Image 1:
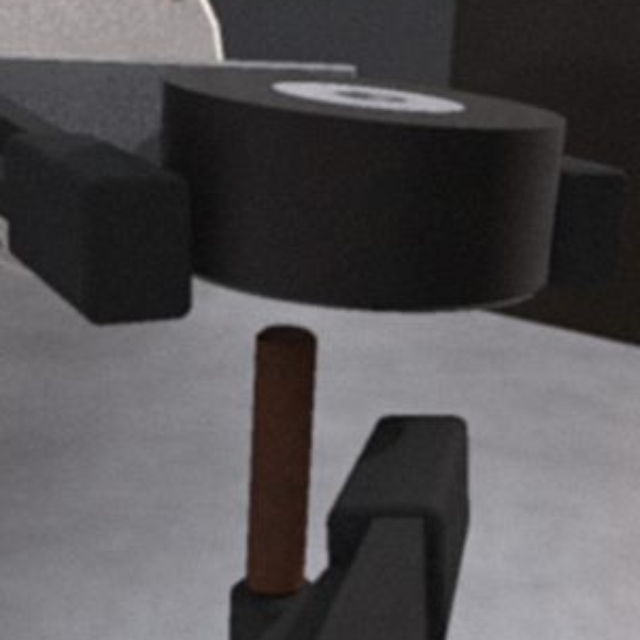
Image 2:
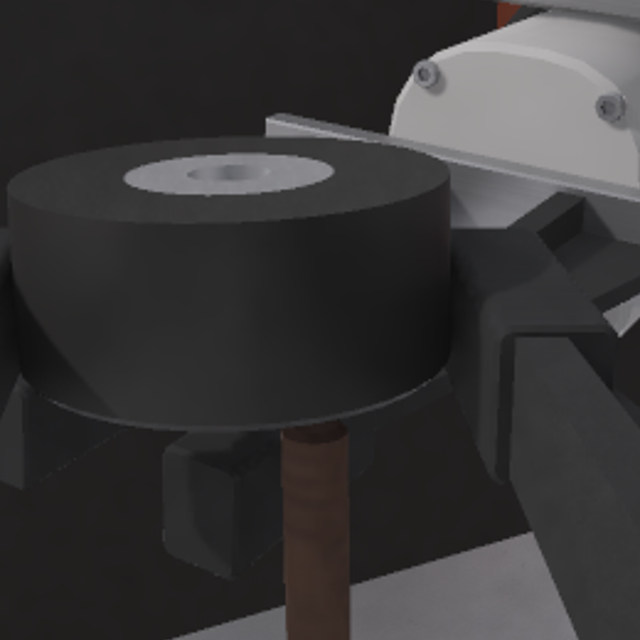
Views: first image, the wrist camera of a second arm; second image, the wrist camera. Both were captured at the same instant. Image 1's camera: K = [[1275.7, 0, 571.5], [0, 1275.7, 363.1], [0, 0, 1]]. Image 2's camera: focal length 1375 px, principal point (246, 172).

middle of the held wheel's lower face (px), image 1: (356, 263)
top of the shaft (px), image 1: (287, 330)
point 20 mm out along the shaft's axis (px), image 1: (296, 141)
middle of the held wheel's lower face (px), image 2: (235, 354)
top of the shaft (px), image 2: (314, 422)
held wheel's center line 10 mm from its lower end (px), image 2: (231, 253)
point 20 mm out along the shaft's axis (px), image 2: (310, 224)
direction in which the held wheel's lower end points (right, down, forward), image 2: [0.03, 0.98, 0.19]
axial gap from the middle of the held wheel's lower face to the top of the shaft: 7 mm
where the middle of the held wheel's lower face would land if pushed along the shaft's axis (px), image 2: (237, 423)
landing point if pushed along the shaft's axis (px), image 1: (352, 327)
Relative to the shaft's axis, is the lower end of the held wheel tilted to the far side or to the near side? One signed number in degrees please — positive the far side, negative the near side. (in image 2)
-2
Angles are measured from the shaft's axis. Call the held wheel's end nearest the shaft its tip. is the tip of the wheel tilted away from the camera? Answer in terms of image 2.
no
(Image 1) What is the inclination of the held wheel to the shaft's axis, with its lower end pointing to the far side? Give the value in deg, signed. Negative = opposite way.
1
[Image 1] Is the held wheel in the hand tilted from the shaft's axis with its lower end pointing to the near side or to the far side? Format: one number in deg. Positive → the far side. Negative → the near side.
1
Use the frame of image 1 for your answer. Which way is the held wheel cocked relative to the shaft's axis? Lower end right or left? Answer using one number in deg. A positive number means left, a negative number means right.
1
